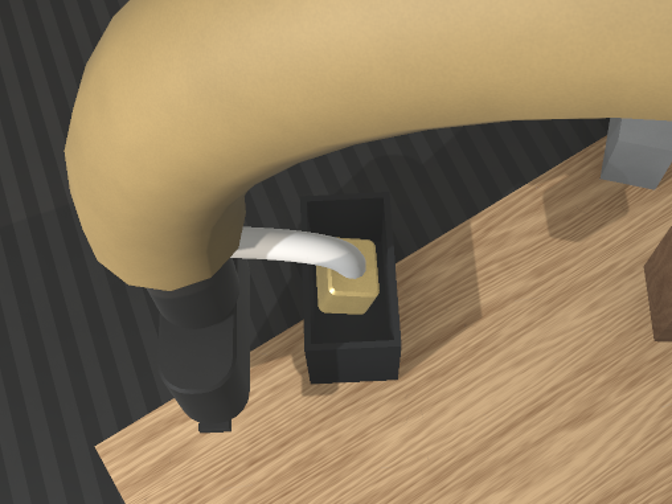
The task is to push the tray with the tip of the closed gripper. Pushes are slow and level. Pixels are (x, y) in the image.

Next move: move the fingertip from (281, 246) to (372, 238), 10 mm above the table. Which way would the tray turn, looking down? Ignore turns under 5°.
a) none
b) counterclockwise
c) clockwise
c
